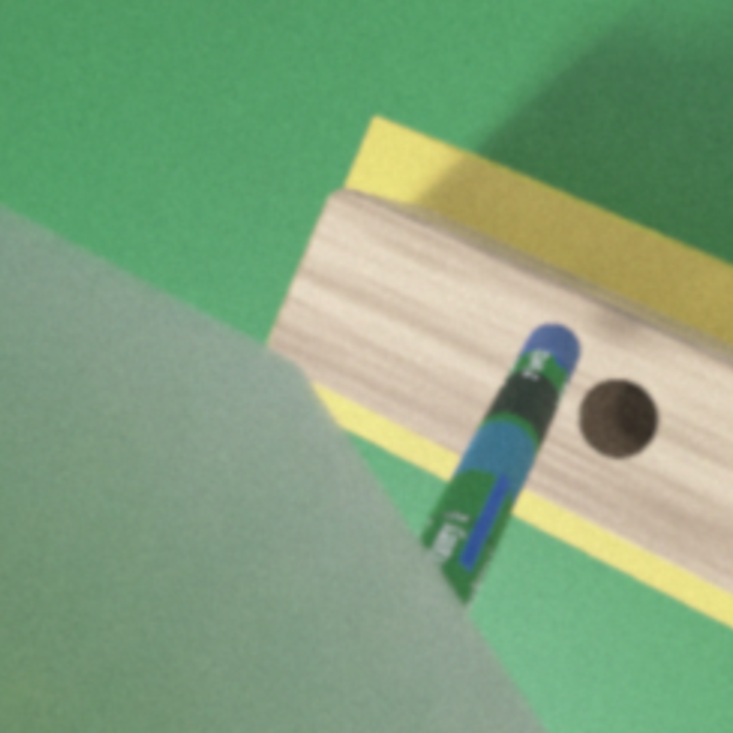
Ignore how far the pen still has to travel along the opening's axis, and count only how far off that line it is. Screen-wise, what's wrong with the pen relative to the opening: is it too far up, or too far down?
It's too far up on the screen.

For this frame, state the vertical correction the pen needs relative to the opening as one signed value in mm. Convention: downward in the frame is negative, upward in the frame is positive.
-9.4 mm

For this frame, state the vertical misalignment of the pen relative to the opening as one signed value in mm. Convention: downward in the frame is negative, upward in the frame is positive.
+9.4 mm

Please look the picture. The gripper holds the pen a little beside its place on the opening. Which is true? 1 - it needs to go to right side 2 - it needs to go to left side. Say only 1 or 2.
1

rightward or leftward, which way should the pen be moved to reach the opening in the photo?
rightward

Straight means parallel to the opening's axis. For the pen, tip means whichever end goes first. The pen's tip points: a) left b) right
a

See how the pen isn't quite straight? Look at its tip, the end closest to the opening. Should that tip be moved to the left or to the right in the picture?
Right

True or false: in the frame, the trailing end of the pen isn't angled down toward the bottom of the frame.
False

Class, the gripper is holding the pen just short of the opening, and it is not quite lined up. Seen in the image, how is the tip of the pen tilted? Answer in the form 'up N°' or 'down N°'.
up 18°
